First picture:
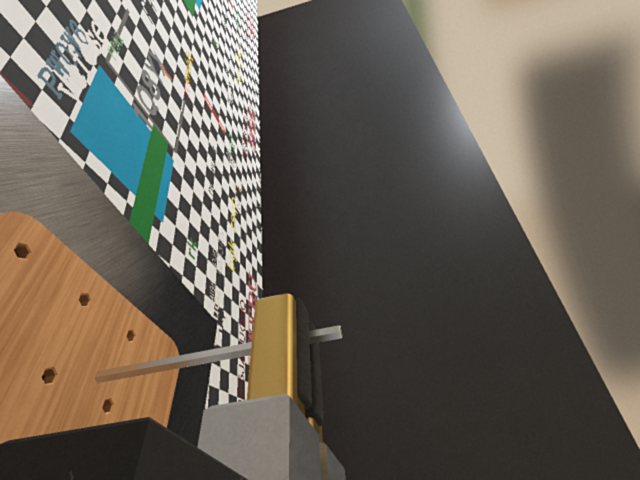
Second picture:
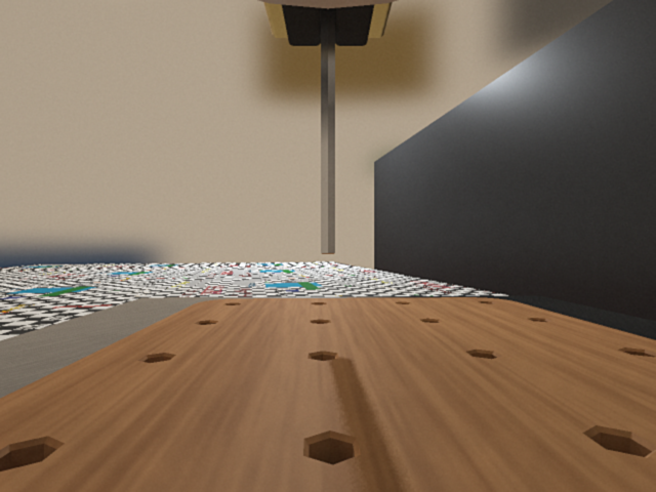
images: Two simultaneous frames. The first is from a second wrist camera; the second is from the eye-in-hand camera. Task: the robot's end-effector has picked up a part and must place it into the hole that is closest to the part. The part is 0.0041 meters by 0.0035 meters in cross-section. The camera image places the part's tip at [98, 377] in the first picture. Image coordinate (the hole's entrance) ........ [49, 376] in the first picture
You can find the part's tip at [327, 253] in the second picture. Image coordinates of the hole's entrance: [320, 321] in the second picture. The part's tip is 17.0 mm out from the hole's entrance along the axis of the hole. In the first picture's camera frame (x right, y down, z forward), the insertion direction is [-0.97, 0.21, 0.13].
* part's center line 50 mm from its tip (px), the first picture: [251, 348]
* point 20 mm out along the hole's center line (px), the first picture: [106, 365]
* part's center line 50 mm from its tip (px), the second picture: [327, 48]
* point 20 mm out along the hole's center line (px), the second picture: [320, 241]
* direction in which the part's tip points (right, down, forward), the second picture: [0.00, 1.00, 0.00]
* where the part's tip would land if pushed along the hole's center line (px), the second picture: [327, 323]
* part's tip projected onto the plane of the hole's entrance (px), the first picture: [50, 386]

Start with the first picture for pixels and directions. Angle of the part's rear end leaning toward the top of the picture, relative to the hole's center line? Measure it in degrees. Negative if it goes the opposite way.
0

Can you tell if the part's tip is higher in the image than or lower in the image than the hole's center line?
lower

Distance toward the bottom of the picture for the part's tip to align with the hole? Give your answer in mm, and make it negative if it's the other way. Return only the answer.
-3.1

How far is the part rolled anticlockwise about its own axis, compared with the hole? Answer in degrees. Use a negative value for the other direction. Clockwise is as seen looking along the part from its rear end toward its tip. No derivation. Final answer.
-2

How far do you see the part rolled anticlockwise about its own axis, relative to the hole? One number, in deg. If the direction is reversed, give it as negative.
-2

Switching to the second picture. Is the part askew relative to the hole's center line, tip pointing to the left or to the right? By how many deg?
0°

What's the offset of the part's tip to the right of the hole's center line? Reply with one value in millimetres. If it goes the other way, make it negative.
1.9

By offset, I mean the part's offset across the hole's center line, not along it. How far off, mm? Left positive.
-1.9 mm

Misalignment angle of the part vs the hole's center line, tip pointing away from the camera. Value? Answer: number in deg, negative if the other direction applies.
0

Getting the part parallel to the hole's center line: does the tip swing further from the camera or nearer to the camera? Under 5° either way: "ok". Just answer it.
ok
